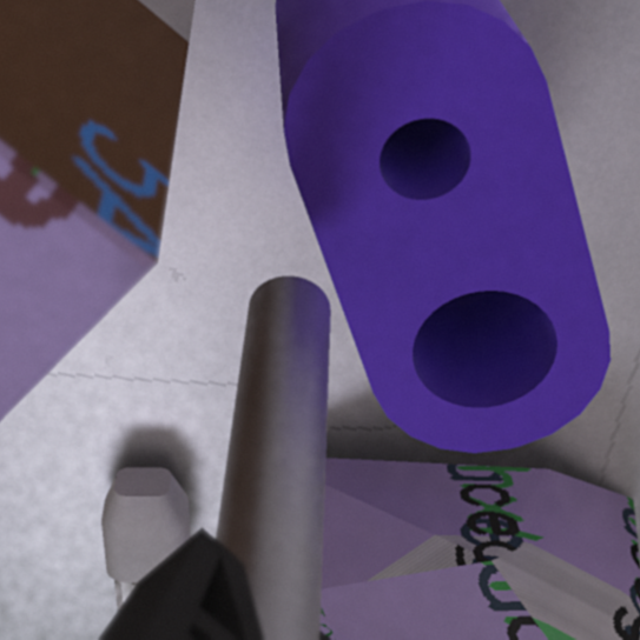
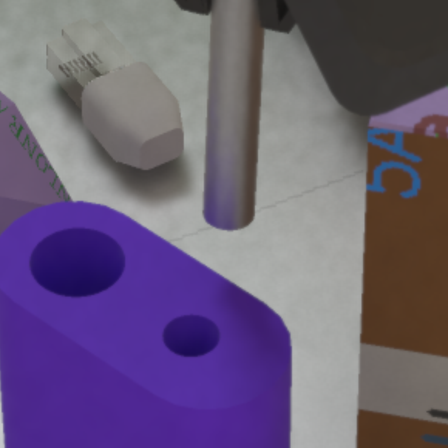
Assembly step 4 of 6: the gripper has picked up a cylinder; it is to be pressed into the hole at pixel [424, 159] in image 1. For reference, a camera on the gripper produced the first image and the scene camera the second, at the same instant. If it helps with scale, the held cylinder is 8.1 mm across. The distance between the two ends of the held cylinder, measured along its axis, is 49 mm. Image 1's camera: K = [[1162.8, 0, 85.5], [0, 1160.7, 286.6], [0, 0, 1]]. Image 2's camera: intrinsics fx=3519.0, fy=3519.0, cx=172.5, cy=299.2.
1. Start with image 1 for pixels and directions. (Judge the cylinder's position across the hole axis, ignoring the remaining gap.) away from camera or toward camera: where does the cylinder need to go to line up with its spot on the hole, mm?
toward camera, 9 mm
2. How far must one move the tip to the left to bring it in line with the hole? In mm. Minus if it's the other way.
-15
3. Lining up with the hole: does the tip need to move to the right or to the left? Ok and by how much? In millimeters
15 mm right
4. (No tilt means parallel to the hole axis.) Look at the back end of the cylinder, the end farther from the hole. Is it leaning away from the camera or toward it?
Away
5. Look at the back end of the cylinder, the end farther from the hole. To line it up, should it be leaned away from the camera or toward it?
Toward it
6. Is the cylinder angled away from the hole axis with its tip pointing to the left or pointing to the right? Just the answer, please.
Right
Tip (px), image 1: [289, 310]
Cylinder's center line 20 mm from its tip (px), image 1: [277, 440]
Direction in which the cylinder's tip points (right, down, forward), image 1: [0.19, -0.54, 0.82]
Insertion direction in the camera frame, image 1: [0.12, -0.49, 0.86]
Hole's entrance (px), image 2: [191, 335]
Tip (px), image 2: [228, 213]
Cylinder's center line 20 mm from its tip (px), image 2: [233, 113]
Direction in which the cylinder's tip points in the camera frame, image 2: [-0.03, 0.75, 0.67]
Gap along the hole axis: 10 mm
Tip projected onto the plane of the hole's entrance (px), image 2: [228, 256]
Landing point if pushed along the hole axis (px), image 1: [286, 264]
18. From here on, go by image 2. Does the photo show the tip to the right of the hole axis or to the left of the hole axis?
Right
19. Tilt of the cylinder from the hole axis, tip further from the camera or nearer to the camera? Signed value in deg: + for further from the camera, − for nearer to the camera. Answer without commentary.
-5
